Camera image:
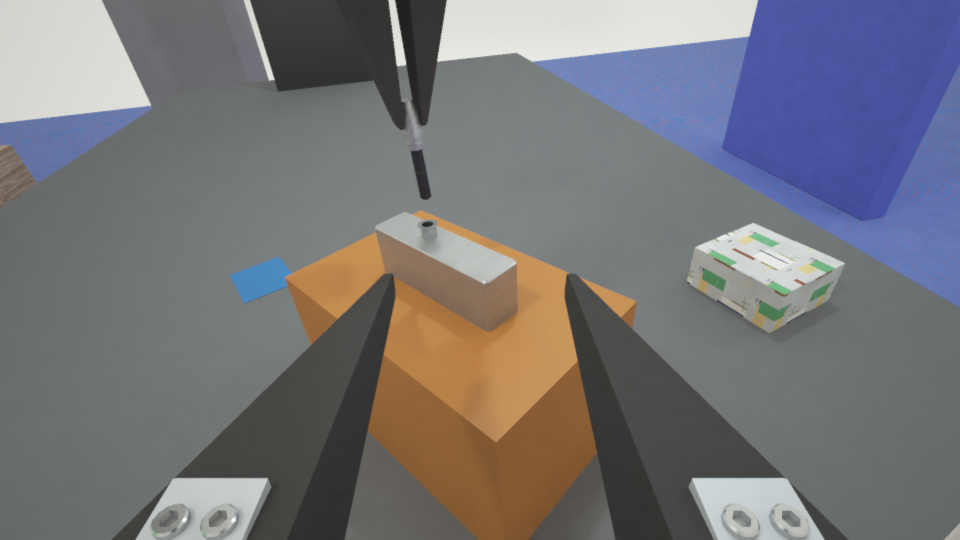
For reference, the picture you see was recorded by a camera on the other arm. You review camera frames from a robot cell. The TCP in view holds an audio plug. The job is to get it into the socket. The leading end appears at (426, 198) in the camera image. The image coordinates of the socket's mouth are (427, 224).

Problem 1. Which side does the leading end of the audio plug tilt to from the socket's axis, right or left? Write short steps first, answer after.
Leading end at (426, 198)
50 mm back along its center line: (408, 109)
If it were straight, that would be at (412, 108)
The difference has a component of 4.9 px left
At about 1.98 px/mm, that's 4.9 / 1.98 = 2.5 mm
Its back end leans asin(2.5 / 50) = 3° that way, so its leading end points right
=> Right

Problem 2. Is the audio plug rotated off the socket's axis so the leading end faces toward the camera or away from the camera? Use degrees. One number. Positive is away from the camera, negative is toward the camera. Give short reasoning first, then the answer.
If it were straight, the audio plug would be seen about 65° from end-on
It's seen about 64° from end-on
Its back end leans 65 - 64 = 1° toward the camera, so its leading end points away from the camera
=> 1

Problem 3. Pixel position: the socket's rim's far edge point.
(427, 221)

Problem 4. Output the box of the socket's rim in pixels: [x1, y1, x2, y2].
[421, 221, 433, 227]

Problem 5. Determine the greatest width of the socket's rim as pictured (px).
12 px

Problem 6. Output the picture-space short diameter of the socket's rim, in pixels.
6 px

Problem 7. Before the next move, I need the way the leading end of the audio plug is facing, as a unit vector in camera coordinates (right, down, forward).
[0.12, 0.80, 0.58]

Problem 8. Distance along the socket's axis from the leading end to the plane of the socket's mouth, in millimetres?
16.8 mm

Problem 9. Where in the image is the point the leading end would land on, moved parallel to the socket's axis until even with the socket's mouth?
(430, 223)
